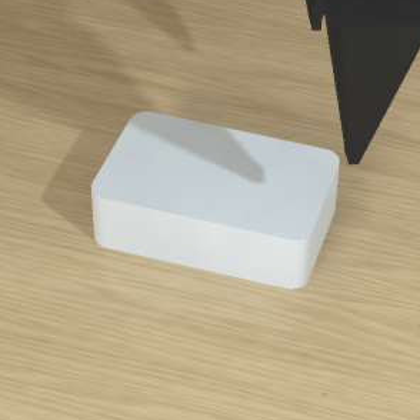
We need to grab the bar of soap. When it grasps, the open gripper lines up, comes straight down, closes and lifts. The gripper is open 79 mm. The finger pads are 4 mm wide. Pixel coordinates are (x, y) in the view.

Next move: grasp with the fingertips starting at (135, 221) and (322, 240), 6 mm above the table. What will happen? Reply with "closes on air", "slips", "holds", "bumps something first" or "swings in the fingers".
bumps something first
